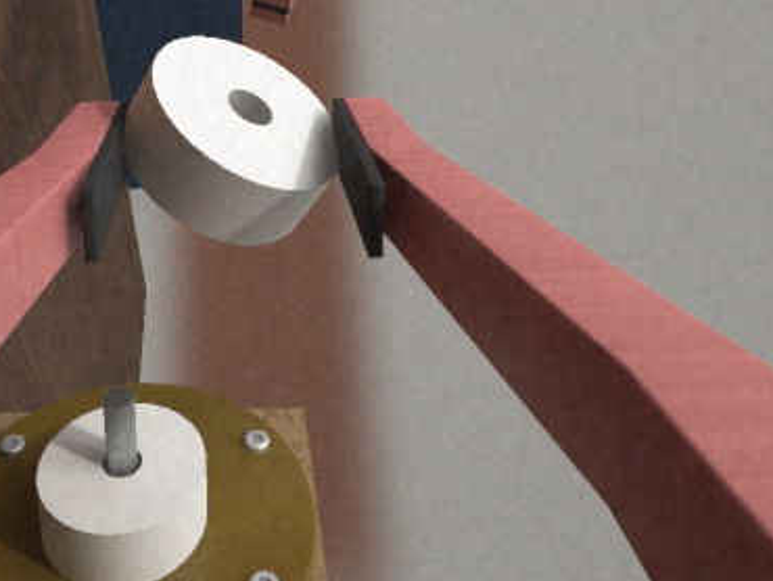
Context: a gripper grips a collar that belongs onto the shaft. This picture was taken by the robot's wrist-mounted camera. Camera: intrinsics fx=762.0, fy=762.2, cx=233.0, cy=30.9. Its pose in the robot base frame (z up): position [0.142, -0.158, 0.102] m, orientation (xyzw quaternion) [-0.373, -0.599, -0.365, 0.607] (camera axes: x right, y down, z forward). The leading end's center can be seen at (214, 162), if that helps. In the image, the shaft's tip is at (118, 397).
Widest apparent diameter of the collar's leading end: 204 px
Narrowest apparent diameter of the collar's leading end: 125 px
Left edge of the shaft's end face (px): (102, 398)
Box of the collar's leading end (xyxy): [119, 91, 301, 246]
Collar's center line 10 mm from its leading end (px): (238, 125)
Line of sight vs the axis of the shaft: 51°
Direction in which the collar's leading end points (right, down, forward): [-0.46, 0.75, 0.47]
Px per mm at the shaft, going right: 4.5
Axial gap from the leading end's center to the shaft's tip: 62.3 mm
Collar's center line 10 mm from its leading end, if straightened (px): (212, 112)
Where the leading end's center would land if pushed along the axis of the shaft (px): (220, 439)
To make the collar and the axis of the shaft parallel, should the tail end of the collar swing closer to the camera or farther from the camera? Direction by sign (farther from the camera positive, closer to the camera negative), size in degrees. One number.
22
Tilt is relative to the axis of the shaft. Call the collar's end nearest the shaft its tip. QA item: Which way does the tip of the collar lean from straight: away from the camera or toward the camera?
The tip leans 22° away from the camera.
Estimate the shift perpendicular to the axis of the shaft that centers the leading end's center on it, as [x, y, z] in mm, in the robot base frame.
[-8.6, 10.0, -23.1]
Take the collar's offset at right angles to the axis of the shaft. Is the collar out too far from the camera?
No
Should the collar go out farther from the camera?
Yes
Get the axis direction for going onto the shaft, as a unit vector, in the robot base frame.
[0.76, 0.65, 0.00]
